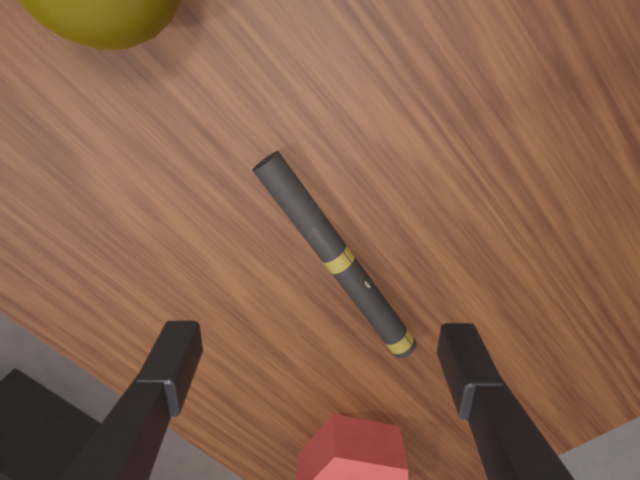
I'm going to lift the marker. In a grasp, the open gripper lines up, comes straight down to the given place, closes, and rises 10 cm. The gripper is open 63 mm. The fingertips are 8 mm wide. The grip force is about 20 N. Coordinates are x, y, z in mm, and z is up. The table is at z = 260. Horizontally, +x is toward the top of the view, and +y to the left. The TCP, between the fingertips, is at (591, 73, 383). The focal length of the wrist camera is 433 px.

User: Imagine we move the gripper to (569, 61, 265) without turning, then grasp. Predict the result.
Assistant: It's held firmly, and lifts cleanly.

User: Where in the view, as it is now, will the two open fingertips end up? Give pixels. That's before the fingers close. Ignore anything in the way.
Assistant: (284, 227) and (402, 228)

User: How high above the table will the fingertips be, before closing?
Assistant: 5 mm

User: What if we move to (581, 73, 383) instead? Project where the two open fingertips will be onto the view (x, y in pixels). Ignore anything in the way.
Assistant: (206, 367) and (433, 369)

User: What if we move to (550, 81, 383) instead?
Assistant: (193, 443) and (396, 445)

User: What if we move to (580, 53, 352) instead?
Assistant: (287, 305) and (471, 306)
